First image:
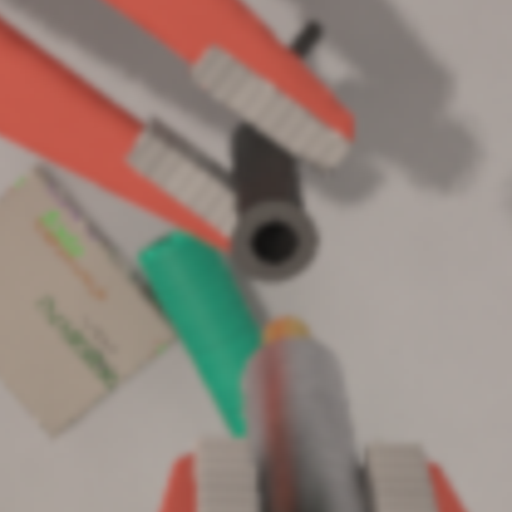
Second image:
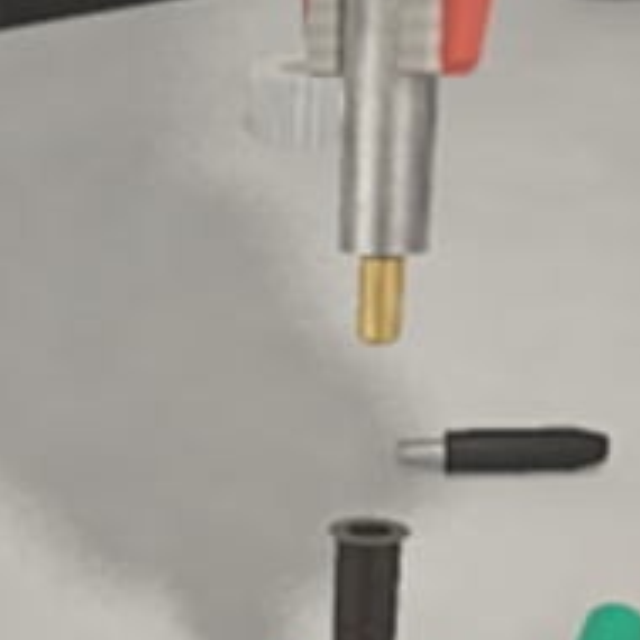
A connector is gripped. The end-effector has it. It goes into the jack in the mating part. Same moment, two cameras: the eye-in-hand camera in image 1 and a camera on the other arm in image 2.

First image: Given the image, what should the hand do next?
It's lined up and straight, so push it straight in.
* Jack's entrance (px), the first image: [274, 242]
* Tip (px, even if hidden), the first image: [286, 334]
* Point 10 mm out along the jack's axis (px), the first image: [279, 277]
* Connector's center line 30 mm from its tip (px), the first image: [305, 474]
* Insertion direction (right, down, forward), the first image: [0.04, -0.53, 0.85]
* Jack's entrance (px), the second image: [369, 530]
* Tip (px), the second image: [378, 342]
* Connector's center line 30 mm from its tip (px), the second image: [391, 78]
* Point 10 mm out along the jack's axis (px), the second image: [372, 456]
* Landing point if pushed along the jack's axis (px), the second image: [369, 530]
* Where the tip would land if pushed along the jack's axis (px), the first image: [274, 242]
